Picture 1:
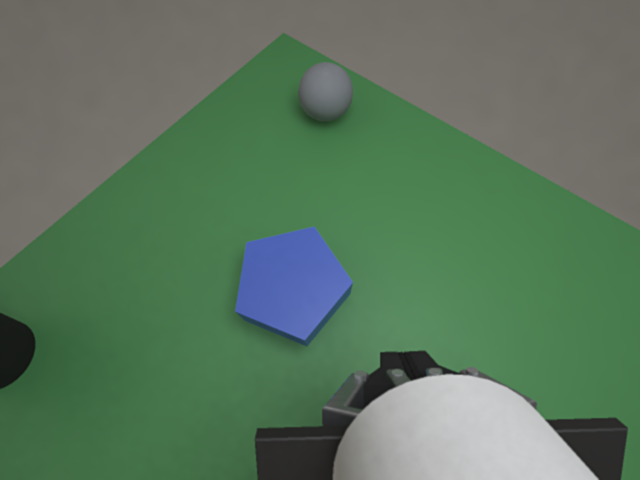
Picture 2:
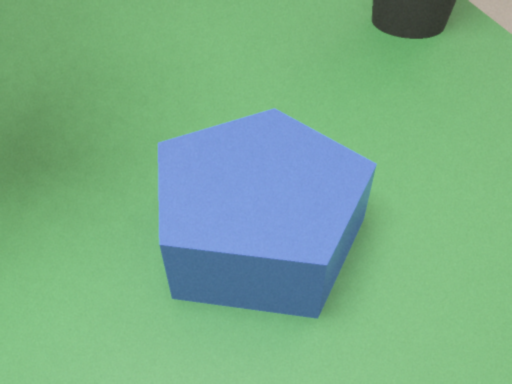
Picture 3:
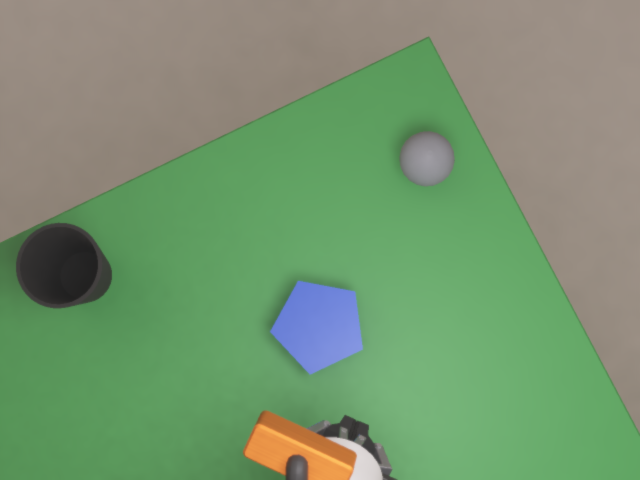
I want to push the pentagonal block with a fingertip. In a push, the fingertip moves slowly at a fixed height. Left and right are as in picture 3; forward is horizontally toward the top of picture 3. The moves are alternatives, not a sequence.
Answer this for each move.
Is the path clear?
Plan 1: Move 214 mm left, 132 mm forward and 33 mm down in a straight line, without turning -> No.
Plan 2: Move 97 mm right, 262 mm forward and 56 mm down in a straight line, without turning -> No.
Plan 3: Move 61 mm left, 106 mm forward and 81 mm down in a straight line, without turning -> No.
